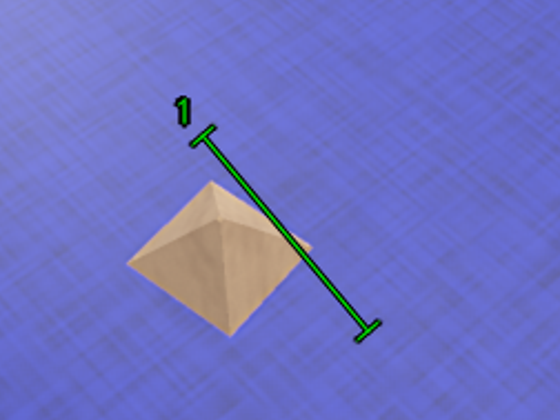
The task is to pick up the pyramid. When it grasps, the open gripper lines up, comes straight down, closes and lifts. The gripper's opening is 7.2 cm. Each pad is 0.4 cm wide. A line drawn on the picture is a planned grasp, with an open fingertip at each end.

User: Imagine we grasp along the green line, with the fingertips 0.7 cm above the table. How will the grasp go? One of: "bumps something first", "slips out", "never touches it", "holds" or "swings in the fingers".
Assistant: slips out
